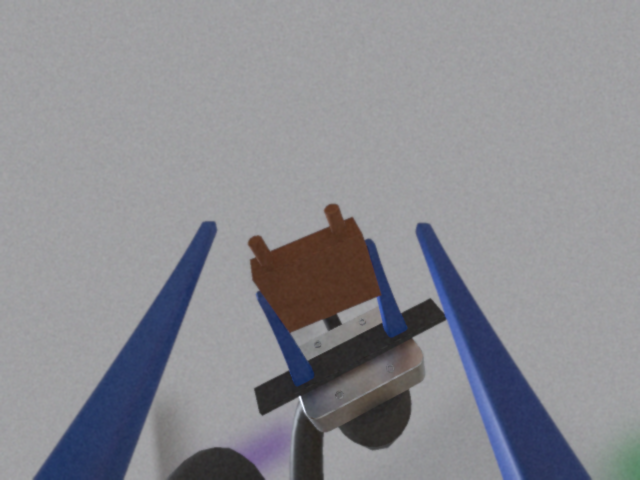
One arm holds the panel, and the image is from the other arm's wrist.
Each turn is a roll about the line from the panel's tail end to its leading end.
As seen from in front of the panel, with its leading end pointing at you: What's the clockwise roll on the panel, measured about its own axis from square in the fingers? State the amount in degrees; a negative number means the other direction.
7
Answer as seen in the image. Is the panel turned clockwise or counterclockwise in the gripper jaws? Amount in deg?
7 degrees clockwise
